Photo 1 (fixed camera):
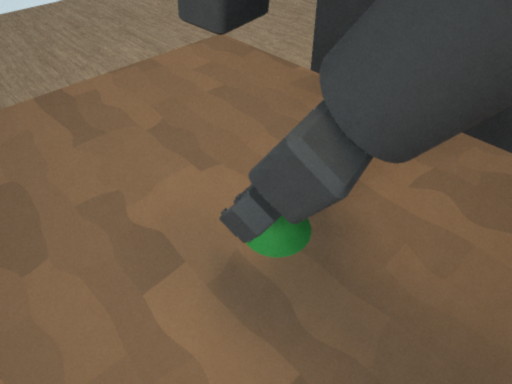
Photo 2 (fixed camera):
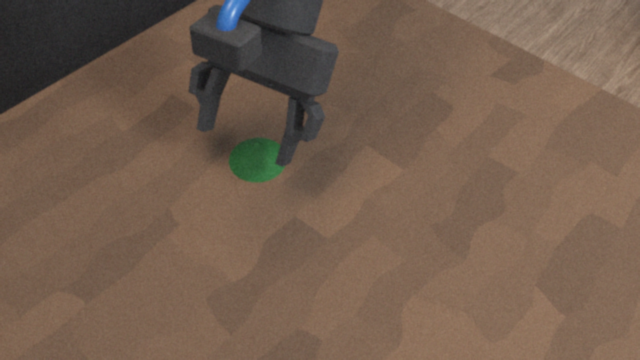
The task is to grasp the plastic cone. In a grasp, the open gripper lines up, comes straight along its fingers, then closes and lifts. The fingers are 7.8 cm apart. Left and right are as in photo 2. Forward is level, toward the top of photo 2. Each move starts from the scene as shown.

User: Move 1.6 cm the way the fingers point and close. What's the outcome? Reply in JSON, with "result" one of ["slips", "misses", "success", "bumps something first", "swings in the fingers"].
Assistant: {"result": "misses"}

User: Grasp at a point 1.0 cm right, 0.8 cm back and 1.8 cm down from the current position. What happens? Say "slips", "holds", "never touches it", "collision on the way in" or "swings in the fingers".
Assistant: slips
